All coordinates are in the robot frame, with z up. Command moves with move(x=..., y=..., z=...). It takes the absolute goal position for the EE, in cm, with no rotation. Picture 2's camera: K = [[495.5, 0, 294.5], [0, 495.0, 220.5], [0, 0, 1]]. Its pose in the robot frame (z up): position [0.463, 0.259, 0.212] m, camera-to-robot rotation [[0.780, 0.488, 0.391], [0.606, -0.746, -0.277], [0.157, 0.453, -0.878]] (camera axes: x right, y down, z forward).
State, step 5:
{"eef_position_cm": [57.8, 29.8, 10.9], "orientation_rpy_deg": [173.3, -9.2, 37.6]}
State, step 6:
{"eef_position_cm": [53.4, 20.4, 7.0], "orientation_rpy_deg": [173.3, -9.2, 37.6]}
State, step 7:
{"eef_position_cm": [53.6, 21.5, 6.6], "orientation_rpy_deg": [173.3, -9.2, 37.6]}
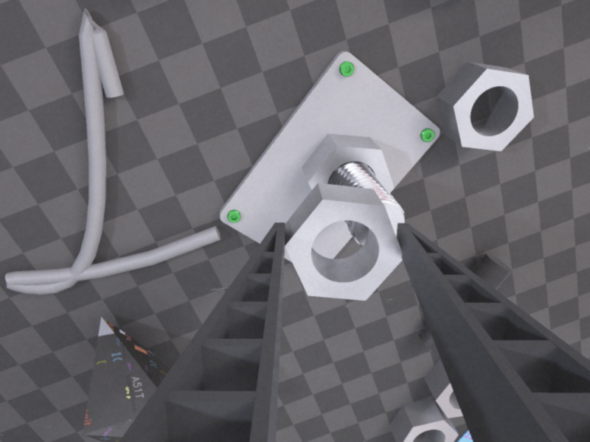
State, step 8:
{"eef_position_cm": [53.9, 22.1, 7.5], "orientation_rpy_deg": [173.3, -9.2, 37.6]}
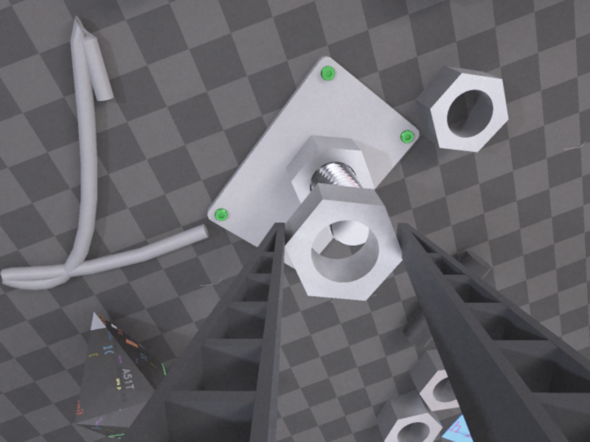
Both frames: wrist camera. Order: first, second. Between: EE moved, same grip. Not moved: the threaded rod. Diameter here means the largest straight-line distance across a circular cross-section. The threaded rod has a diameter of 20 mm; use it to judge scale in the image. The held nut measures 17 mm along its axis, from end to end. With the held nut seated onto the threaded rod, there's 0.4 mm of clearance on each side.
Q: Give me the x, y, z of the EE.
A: [53.9, 22.1, 7.5]

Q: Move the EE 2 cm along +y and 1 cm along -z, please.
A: move(x=53.9, y=24.1, z=6.5)

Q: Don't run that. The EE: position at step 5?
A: [57.8, 29.8, 10.9]
